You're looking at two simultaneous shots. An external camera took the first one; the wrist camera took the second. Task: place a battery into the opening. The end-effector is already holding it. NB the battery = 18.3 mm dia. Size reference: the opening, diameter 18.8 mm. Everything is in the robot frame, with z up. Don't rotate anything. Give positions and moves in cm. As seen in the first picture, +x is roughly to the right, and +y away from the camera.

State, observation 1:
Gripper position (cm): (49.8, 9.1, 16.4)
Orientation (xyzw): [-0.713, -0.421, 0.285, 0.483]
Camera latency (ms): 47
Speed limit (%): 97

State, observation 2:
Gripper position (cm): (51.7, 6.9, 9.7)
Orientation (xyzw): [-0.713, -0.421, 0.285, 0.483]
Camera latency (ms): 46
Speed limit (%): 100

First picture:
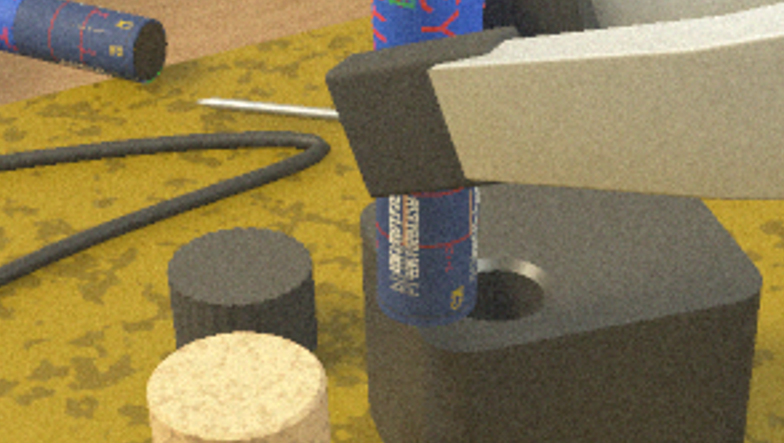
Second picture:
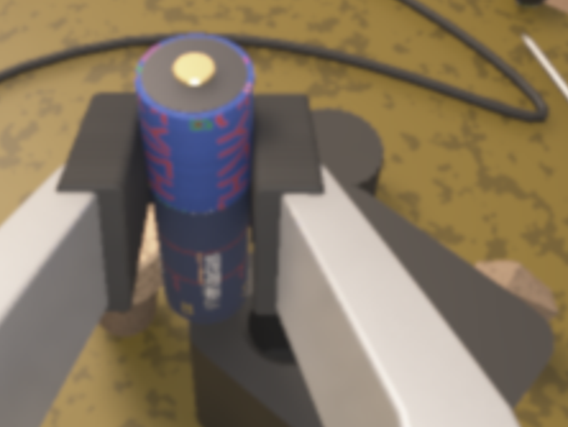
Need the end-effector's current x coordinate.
51.7 cm
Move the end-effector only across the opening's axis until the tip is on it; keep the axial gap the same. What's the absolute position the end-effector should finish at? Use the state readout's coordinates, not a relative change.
(53.0, 8.3, 9.7)
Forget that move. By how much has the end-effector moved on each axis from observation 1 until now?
(1.9, -2.2, -6.7)
